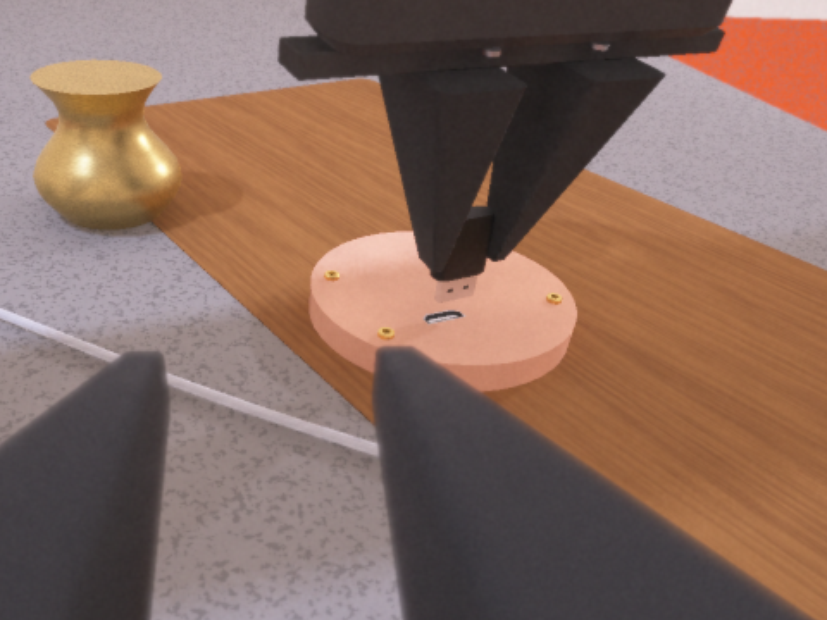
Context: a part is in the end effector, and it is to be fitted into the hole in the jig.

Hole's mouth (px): (442, 316)
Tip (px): (452, 296)
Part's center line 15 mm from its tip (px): (459, 256)
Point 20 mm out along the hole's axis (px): (453, 263)
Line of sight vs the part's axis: 60°
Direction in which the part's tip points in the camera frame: [-0.03, 0.76, 0.65]
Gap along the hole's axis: 6.6 mm
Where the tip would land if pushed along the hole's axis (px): (448, 313)
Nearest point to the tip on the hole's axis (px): (446, 299)
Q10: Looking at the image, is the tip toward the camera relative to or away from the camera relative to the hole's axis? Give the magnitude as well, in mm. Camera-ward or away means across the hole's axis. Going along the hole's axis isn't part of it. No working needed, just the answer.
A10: 2.7 mm away
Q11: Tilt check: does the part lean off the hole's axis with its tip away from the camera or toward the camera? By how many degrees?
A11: 2° away
